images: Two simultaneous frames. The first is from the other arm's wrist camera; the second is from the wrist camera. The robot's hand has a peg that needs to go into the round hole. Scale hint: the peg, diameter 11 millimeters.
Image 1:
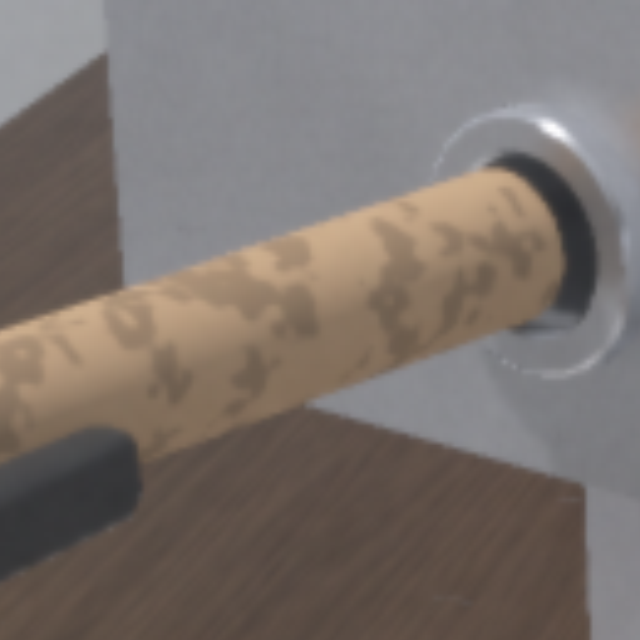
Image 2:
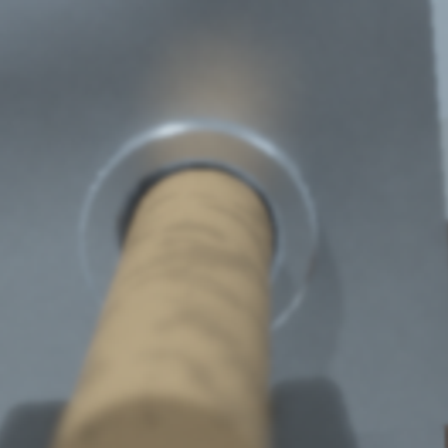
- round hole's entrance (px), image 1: [523, 245]
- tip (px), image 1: [503, 245]
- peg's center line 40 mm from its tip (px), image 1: [67, 399]
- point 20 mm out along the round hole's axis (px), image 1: [317, 318]
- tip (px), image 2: [201, 238]
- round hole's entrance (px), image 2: [198, 241]
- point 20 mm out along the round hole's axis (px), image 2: [188, 302]
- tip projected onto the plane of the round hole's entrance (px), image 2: [202, 232]
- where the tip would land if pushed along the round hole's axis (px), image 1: [527, 237]

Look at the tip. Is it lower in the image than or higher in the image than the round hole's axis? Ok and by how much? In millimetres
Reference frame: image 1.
higher, 0.5 mm

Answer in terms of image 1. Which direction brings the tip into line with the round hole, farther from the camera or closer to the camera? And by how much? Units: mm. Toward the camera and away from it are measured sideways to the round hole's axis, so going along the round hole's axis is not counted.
farther, 0.6 mm

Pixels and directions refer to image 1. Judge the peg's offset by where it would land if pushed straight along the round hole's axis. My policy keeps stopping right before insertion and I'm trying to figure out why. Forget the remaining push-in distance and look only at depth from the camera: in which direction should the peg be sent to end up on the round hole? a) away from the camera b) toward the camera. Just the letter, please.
a

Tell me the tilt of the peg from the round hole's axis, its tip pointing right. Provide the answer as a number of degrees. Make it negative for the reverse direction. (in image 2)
0

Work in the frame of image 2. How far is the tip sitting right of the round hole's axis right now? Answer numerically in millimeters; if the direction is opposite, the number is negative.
0.3
